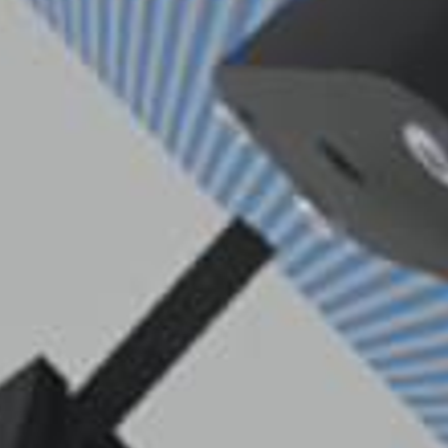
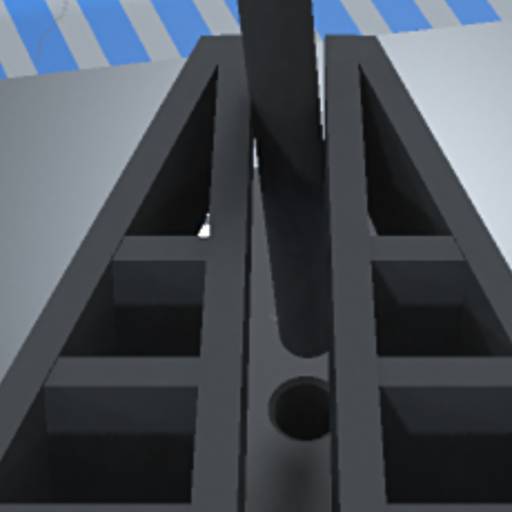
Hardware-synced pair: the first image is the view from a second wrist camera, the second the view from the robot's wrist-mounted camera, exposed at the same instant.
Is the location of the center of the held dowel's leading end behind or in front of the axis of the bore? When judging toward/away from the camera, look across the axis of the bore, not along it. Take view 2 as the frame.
Behind
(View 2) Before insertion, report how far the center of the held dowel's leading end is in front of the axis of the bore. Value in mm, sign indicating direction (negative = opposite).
-1.2
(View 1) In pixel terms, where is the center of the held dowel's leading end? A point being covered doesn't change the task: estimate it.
(255, 234)
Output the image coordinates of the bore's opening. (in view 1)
(342, 166)
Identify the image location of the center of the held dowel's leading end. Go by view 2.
(308, 331)
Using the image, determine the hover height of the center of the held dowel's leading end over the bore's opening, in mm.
7.8
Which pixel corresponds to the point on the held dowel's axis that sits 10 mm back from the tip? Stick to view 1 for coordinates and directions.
(163, 335)
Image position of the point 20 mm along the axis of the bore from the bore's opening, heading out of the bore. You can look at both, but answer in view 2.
(307, 237)
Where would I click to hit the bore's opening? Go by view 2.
(305, 408)
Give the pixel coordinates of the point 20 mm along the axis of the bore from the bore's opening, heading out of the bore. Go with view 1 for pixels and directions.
(138, 354)
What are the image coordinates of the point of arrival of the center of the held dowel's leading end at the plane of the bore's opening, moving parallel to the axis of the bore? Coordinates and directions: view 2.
(308, 393)
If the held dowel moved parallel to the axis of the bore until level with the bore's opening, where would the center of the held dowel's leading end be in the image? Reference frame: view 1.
(334, 161)
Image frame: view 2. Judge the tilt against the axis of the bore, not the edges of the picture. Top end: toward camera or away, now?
toward
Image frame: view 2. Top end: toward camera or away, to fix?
away
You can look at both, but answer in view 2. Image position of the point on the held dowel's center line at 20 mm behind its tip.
(291, 165)
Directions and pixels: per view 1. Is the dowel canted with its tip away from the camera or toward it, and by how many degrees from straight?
Tip away from the camera, 3°
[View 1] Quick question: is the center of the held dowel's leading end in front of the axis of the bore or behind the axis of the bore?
Behind
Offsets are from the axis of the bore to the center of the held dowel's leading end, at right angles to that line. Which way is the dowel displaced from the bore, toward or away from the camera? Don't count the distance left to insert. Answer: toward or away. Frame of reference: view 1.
away
